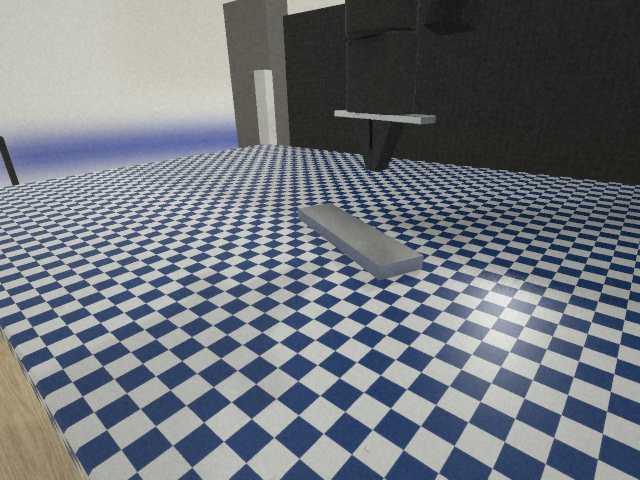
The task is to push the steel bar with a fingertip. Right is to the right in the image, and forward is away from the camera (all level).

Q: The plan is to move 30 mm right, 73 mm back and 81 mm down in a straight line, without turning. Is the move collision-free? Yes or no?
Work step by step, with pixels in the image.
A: Path of the gripper's tip: [376, 169] to [417, 274]
Height above the table: 61 mm to -19 mm
After 86 mm, a finger hits the table at [414, 246].
Answer: No
